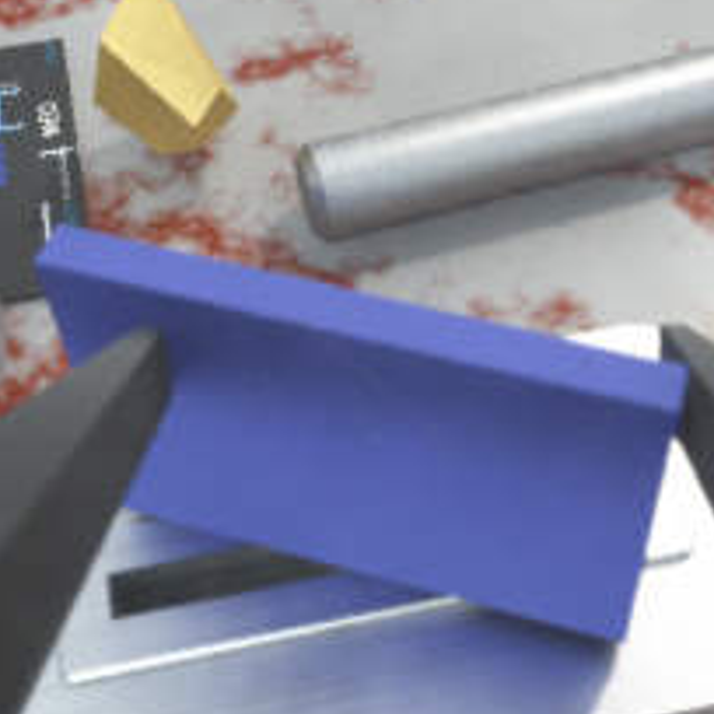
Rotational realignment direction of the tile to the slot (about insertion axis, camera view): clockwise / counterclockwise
counterclockwise
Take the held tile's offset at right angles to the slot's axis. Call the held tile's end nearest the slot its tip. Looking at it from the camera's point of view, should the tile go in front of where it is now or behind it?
behind
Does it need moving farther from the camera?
Yes.
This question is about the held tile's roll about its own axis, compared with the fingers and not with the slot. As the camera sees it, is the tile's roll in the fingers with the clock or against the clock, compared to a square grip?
with the clock
